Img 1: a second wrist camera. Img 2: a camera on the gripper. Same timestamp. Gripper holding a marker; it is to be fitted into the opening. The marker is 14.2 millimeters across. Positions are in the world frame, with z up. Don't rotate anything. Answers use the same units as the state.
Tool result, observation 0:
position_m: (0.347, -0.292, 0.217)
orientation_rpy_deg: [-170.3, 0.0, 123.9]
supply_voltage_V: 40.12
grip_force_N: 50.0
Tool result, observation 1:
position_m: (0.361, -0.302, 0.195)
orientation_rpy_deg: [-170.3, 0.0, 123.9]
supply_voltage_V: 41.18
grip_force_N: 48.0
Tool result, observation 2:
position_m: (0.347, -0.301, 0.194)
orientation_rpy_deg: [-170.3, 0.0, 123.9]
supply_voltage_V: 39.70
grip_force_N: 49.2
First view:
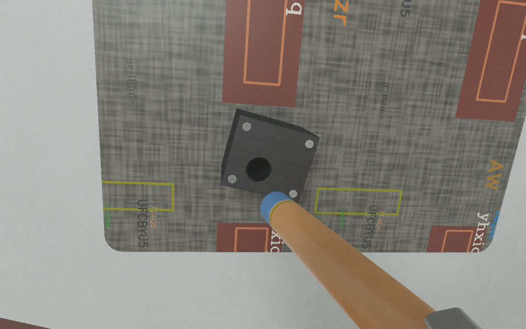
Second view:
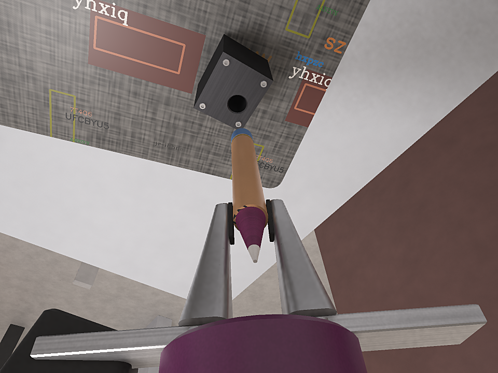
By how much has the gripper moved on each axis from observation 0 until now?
(0.000, -0.009, -0.023)

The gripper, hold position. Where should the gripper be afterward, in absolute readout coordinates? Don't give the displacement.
(0.347, -0.301, 0.194)
